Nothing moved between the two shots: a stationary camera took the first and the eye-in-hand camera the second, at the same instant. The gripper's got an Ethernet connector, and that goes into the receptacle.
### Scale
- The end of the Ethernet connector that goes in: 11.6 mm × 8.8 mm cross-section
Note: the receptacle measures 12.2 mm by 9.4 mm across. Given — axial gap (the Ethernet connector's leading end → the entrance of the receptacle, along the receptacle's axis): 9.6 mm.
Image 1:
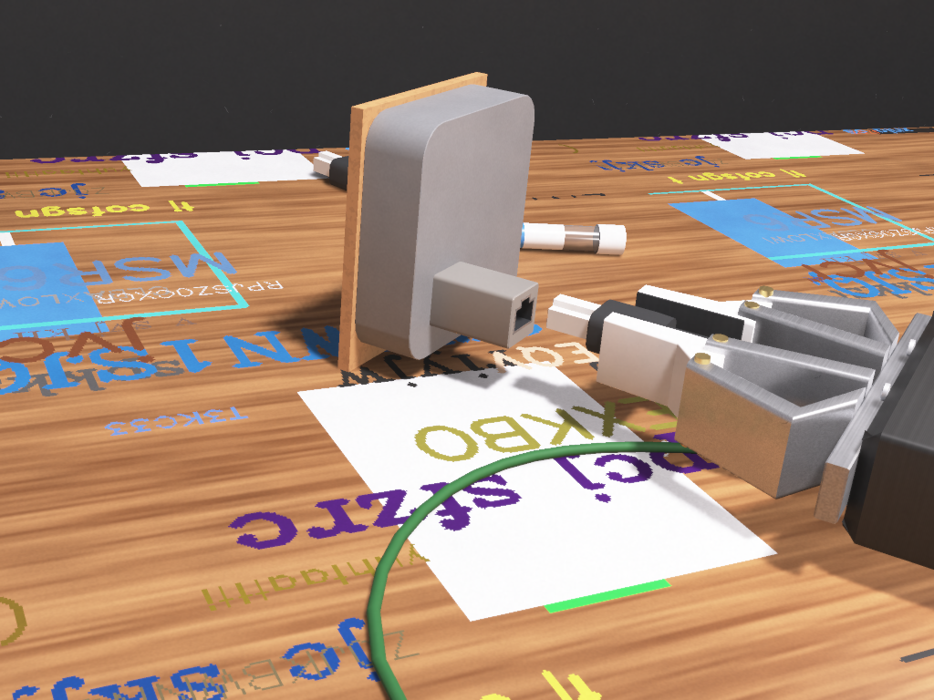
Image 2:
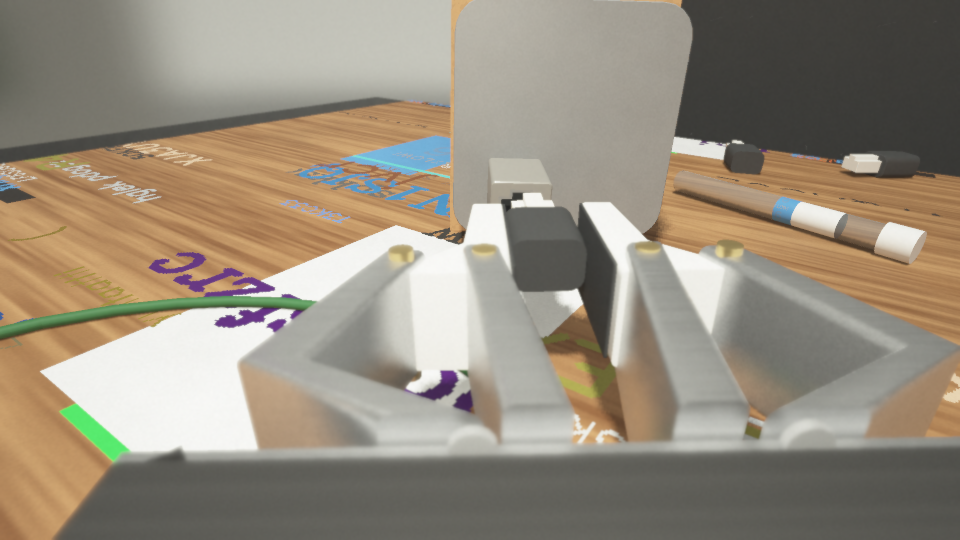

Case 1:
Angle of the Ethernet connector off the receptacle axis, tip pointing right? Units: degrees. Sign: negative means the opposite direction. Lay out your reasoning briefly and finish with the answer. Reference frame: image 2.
Tip at [531, 211]
30 mm back along its center line: [543, 253]
If it were straight, that would be at [543, 253]
The difference has a component of 0.2 px left
At about 4.22 px/mm, that's 0.2 / 4.22 = 0.0 mm
Its rear end leans asin(0.0 / 30) = 0° that way
Answer: 0
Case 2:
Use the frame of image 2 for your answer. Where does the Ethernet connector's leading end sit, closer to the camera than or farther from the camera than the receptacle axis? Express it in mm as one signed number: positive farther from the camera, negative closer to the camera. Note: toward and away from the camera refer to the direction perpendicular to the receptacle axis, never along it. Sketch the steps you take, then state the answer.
Image 2: tip at [531, 211], receptacle at [520, 210]
Image 1: tip at [554, 312], receptacle at [523, 315]
Let g be the gap along the axis, d the offset away from image 2's camera, and s the offset to the right in image 2
s ≈ 3.0 mm
In image 2 it looks 1.0 mm out along the axis: 0.34 g + 0.94 d - 0.02 s = 1.0
In image 1 it looks 9.1 mm out along the axis: 0.93 g + 0.26 d + 0.28 s = 9.1
Solving: g = 9.5 mm, d = -2.3 mm
Answer: -2.3
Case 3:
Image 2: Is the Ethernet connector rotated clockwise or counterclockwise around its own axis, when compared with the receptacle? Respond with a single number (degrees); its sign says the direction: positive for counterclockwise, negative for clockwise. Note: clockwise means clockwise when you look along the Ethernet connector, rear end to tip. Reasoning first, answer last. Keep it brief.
Across its tip, its midline runs from [511, 211] to [551, 210]
Matched to the receptacle, that would run from [511, 210] to [551, 211]
So it's rolled about 2° counterclockwise
Answer: 2
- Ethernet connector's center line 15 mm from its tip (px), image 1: [597, 324]
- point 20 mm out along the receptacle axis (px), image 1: [580, 332]
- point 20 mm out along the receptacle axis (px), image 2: [526, 234]
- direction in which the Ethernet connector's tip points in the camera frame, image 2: [-0.01, -0.43, 0.90]
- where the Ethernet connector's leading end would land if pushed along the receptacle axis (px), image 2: [527, 200]
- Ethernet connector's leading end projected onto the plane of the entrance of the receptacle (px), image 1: [527, 304]
